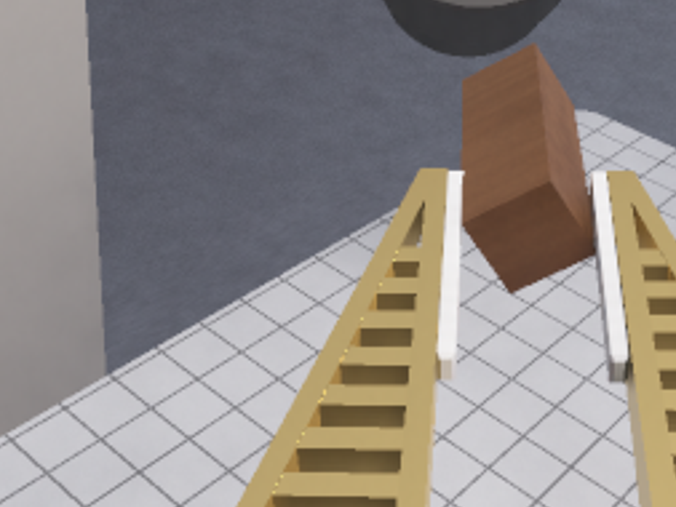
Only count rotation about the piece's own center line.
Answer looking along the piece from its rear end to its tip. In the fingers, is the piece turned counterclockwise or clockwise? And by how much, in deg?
counterclockwise, 30°
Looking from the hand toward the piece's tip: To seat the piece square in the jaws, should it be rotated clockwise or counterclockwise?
clockwise
